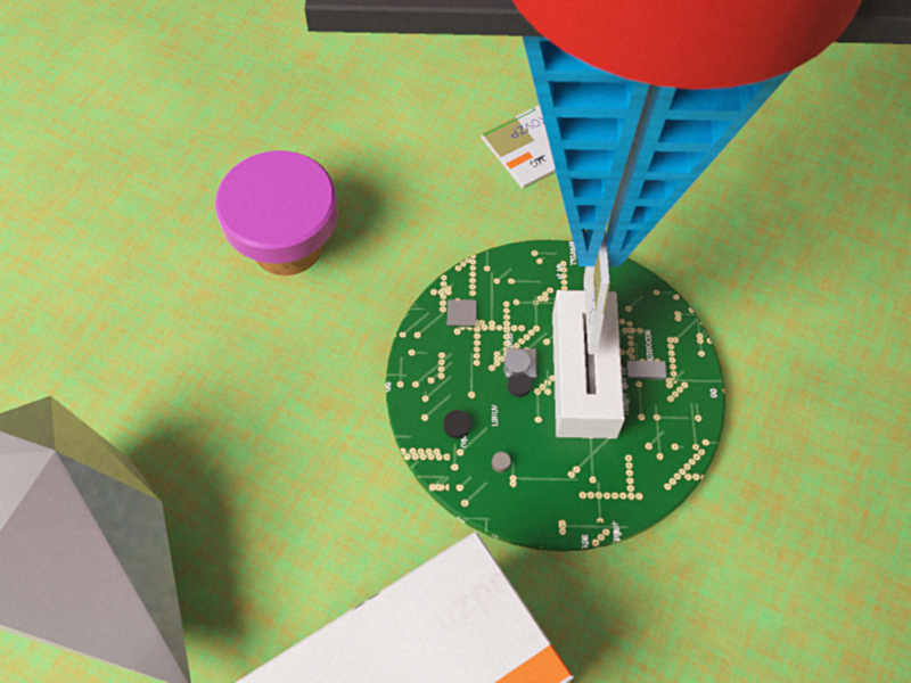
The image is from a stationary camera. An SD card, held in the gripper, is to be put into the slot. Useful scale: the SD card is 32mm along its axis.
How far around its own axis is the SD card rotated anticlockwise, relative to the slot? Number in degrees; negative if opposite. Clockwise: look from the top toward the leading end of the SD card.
0
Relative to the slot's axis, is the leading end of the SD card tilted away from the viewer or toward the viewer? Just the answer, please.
toward
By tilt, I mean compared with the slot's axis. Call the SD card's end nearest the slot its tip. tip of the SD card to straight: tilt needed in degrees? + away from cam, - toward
+5°
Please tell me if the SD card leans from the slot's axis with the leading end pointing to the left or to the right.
right
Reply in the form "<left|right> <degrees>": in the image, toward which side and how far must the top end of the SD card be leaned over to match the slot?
right 3
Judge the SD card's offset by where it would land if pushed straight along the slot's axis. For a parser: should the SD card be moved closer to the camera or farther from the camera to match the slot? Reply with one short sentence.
It should be moved closer to the camera.
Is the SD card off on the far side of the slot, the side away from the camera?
Yes
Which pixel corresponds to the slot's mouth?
x=590, y=351
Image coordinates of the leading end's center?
x=590, y=316
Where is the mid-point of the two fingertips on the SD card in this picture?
x=598, y=257
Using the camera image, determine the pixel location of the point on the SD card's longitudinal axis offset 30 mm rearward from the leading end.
x=601, y=247
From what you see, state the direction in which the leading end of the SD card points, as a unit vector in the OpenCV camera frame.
[0.02, 0.54, 0.84]
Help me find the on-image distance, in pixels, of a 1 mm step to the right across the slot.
3.8
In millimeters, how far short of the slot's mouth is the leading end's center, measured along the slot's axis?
3 mm
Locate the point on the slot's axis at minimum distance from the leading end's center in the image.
x=591, y=346
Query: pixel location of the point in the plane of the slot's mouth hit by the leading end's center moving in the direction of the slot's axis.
x=588, y=322
